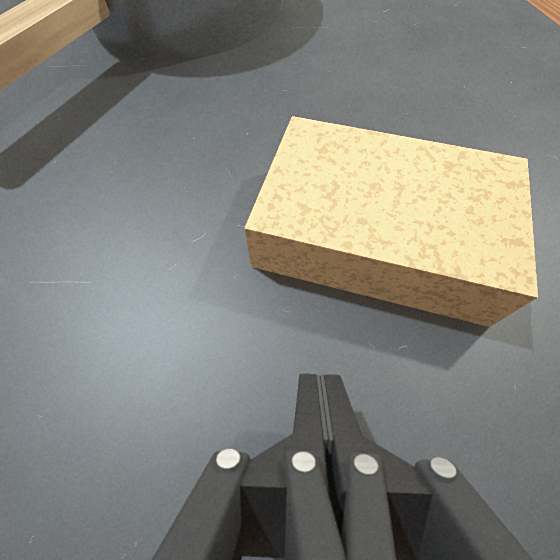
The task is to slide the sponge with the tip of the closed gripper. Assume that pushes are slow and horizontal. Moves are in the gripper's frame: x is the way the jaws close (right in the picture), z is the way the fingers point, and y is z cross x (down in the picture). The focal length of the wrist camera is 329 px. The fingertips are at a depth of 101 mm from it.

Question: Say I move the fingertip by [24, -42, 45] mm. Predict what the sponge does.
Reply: It slides along with almost no turn.

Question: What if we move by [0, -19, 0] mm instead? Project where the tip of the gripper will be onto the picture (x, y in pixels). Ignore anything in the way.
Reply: [321, 347]

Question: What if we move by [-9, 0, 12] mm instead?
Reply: [289, 377]

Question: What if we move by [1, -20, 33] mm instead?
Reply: [316, 300]

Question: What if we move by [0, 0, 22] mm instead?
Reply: [313, 362]

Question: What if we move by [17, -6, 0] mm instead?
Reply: [374, 387]

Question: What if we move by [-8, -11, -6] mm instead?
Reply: [291, 383]
